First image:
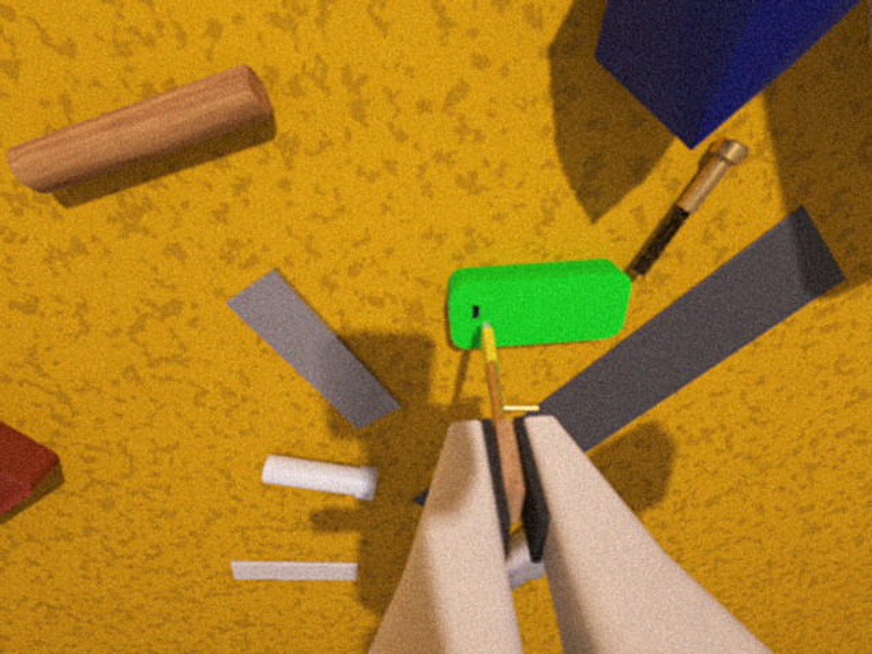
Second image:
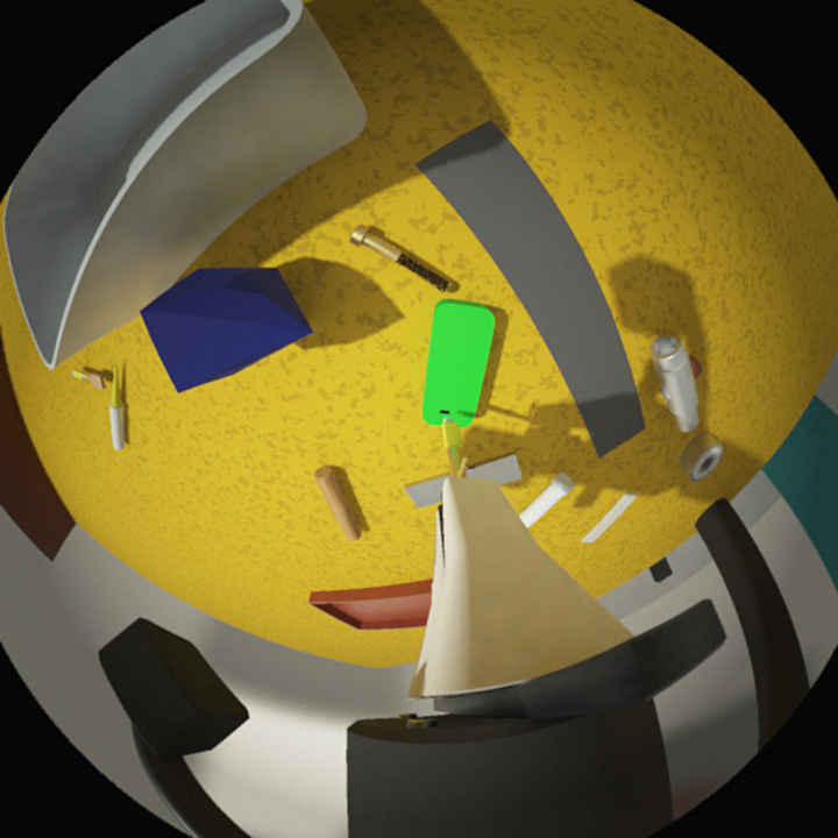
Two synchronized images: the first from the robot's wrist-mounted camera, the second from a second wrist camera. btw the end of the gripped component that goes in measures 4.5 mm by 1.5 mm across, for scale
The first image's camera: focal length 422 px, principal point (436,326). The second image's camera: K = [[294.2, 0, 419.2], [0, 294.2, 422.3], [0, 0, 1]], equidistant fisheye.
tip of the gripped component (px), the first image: (485,327)
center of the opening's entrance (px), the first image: (475,311)
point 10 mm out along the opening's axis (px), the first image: (480,328)
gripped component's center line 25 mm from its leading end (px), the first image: (493,383)
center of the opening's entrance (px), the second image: (444,412)
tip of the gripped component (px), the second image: (448,418)
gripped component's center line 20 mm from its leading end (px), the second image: (454,450)
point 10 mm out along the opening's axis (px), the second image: (445,424)
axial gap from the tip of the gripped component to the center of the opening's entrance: 8.1 mm
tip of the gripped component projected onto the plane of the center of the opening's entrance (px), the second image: (447,408)
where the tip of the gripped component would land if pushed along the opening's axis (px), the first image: (481,314)

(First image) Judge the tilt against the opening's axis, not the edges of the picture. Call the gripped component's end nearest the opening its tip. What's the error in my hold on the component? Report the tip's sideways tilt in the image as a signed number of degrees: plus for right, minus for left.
5°

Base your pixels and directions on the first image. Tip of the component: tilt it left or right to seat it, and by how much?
Left by 5°

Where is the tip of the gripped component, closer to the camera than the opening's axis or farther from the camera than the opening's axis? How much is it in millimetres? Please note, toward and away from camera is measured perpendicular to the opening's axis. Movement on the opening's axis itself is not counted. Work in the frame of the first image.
1.5 mm farther

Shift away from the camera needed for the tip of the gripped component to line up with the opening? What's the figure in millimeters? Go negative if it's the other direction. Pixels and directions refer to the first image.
-1.5

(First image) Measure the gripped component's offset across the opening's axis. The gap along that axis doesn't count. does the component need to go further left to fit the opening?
yes

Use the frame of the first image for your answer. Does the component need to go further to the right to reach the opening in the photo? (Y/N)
N

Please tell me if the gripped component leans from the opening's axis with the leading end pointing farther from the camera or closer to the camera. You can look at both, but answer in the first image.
closer

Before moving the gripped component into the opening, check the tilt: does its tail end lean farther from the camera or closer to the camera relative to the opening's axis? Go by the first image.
farther

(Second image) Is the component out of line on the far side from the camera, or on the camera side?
On the camera side, 1.7 mm.

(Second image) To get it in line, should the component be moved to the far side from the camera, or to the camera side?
To the far side from the camera, 1.7 mm.
